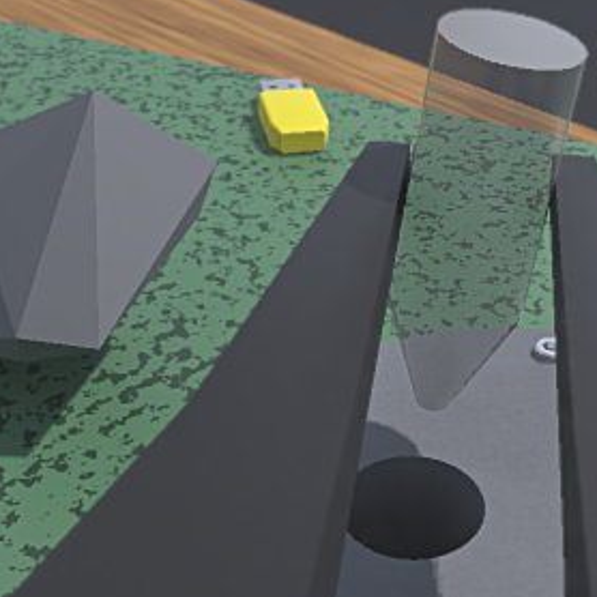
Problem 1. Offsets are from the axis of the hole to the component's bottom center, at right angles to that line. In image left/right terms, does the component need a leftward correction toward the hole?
Yes
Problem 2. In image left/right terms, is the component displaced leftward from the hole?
No
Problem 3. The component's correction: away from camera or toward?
Toward the camera.
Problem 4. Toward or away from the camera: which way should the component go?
Toward the camera
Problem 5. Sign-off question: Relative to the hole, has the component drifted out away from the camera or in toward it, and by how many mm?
Out away from the camera, 12.4 mm
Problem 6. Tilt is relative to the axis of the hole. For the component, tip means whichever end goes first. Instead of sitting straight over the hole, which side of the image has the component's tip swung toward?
Left
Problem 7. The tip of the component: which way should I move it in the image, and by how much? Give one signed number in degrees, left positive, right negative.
-8°
